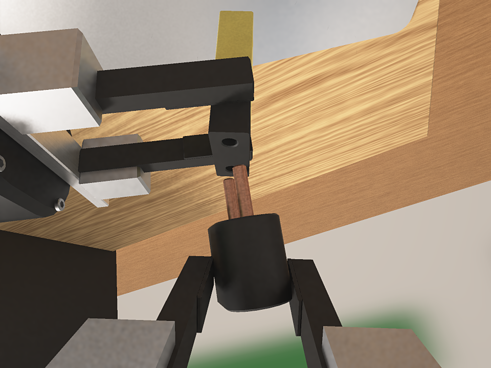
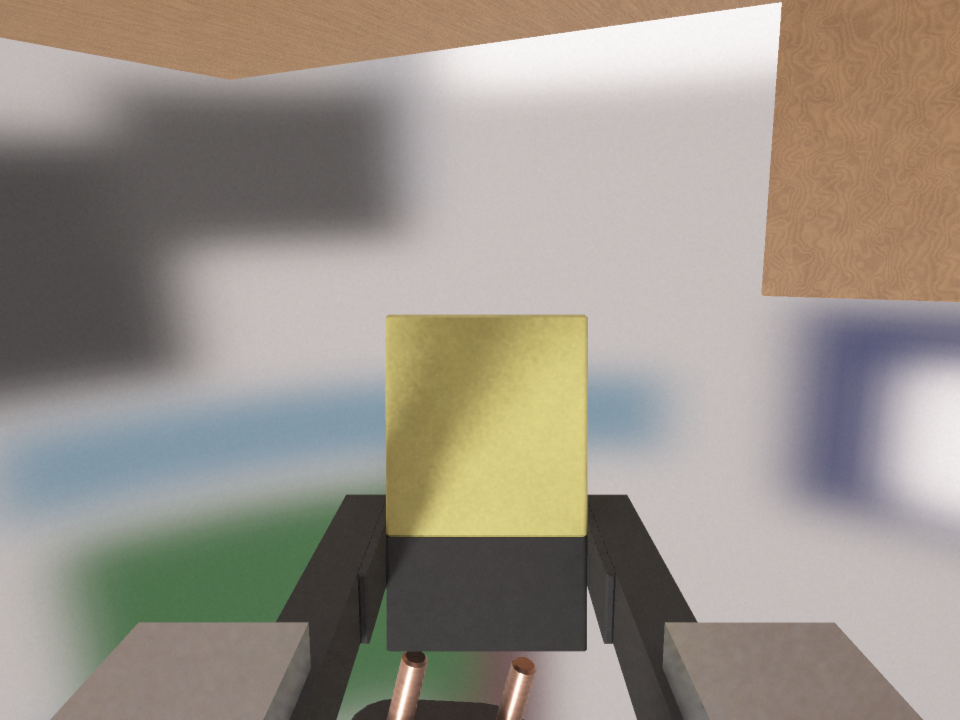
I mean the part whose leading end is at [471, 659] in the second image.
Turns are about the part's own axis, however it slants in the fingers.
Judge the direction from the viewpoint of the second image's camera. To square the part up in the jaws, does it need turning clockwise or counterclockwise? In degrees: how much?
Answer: 14 degrees clockwise
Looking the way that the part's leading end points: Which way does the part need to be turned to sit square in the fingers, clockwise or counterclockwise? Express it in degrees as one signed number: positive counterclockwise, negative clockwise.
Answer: 14
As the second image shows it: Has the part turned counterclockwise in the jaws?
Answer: yes
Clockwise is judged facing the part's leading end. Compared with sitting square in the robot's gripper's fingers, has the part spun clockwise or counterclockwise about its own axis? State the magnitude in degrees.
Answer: 14 degrees counterclockwise
